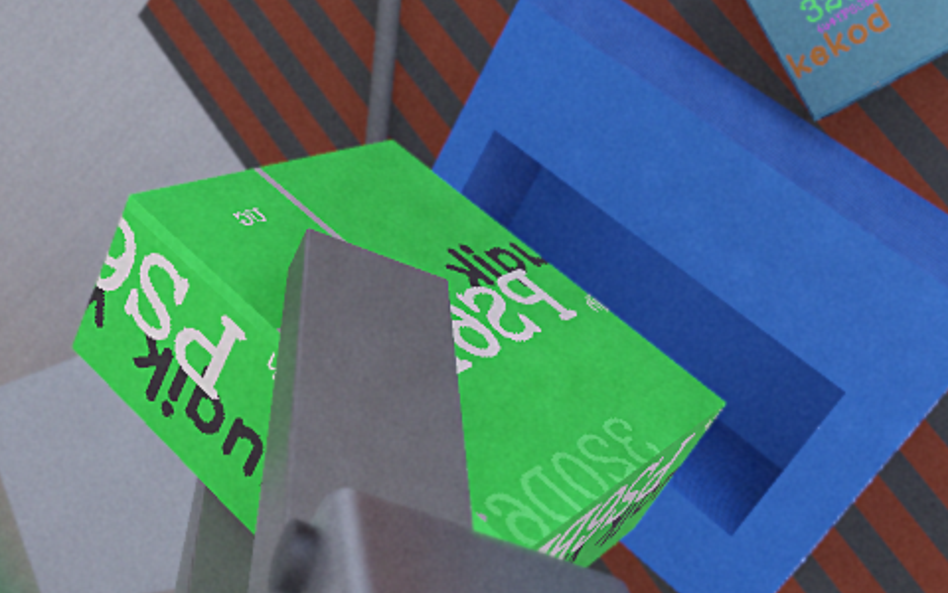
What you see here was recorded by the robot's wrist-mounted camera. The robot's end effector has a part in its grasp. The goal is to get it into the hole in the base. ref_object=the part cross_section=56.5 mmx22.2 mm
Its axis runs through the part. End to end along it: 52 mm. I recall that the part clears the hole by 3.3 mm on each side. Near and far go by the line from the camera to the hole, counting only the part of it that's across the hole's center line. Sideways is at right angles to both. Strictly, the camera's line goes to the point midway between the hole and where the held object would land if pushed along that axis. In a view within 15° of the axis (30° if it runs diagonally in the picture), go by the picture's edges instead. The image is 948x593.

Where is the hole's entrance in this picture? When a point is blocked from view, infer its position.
(609, 326)

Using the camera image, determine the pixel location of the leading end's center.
(512, 325)

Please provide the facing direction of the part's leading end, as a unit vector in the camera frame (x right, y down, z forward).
[0.61, -0.18, 0.77]

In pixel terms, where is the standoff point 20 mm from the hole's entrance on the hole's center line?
(543, 361)

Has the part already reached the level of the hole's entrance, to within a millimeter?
No

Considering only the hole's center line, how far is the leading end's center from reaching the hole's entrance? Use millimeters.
25 mm

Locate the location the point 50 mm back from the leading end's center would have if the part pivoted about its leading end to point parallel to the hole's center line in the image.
(270, 438)

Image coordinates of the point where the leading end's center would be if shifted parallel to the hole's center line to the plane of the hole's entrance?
(597, 285)

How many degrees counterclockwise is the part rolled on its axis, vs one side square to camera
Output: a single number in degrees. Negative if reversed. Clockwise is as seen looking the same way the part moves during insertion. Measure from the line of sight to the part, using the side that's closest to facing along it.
30
